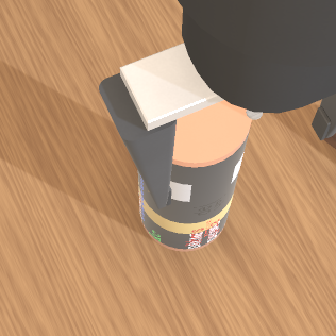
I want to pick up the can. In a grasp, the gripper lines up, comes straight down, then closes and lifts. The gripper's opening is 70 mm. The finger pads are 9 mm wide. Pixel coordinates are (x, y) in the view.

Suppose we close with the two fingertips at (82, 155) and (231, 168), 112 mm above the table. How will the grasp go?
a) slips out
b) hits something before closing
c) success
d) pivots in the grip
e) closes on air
b
